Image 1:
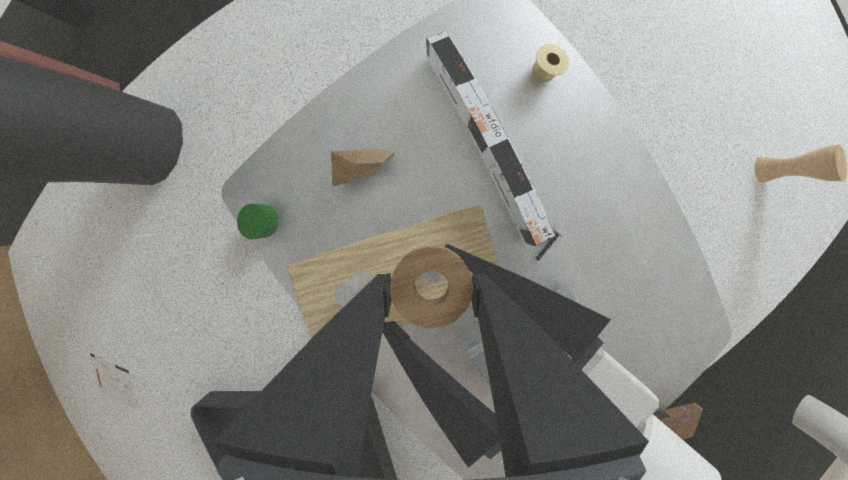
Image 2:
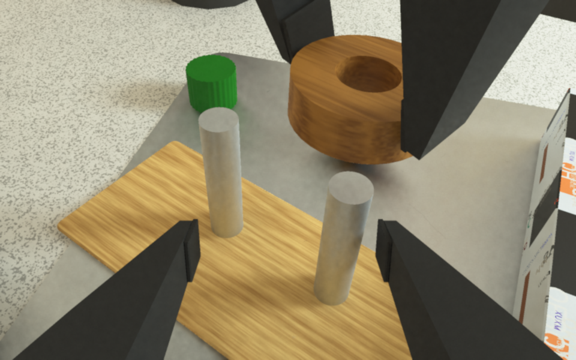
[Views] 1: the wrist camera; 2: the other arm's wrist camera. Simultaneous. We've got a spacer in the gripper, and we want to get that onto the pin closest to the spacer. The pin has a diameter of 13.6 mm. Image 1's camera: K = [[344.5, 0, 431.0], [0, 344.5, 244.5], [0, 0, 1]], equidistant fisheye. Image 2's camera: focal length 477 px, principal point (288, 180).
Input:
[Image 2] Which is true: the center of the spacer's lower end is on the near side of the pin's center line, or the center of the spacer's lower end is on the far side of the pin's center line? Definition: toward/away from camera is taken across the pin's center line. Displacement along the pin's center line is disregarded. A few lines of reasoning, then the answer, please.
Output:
Leading end at (360, 115), pin at (351, 187)
Gap along the axis ≈ 27.5 mm
Pushed straight on, it lands at (346, 189)
Its miss has a component of 2.8 px to the near side
Scale that way ≈ 2.4 px/mm
Offset = 2.8 / 2.4 = 1.2 mm
Final answer: near side

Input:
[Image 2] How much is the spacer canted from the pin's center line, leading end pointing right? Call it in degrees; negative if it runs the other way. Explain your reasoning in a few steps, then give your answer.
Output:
Leading end at (360, 115)
10 mm back along its center line: (366, 82)
If it were straight, that would be at (366, 82)
The difference has a component of 0.3 px right
At about 4.19 px/mm, that's 0.3 / 4.19 = 0.1 mm
Its tail end leans asin(0.1 / 10) = 1° that way, so its leading end points left
Final answer: -1
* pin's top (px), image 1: (432, 270)
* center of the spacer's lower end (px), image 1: (431, 283)
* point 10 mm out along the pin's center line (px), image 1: (432, 273)
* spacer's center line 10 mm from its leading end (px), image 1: (431, 287)
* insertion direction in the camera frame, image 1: [0.00, -0.09, 1.00]
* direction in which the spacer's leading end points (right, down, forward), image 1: [0.00, -0.08, 1.00]
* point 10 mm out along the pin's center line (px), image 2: (355, 163)
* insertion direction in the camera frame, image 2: [-0.04, 0.70, 0.71]
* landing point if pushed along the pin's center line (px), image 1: (431, 273)
